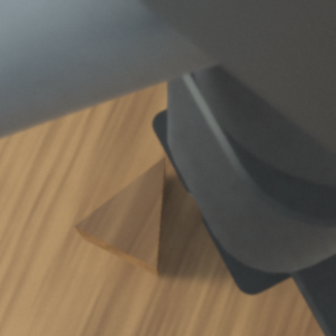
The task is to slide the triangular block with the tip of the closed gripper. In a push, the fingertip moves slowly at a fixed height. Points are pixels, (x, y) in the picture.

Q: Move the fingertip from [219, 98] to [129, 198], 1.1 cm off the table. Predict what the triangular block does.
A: It slides, and turns counterclockwise by about 55° (seen from above).
